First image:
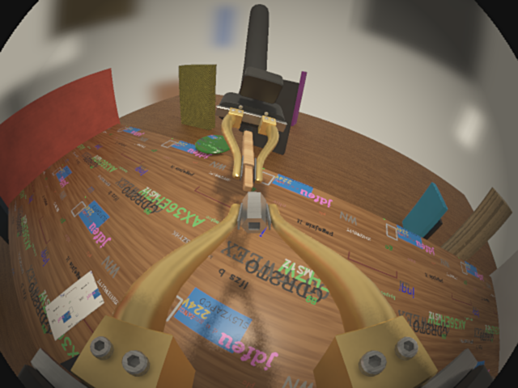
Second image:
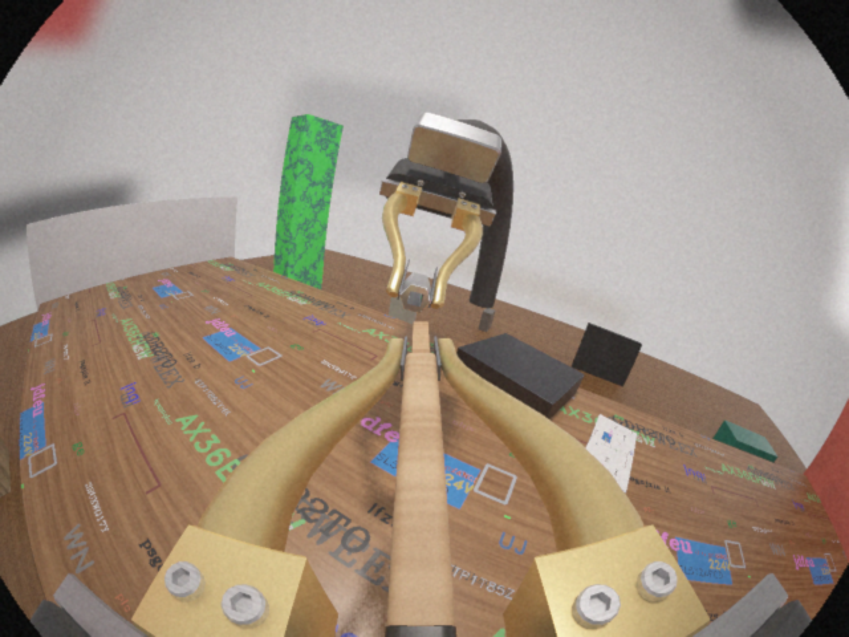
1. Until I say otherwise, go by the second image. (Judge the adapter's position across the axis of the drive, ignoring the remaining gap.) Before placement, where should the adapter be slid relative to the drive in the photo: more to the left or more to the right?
It should be slid more to the right.
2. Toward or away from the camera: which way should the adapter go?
Away from the camera
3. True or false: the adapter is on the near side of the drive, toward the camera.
True
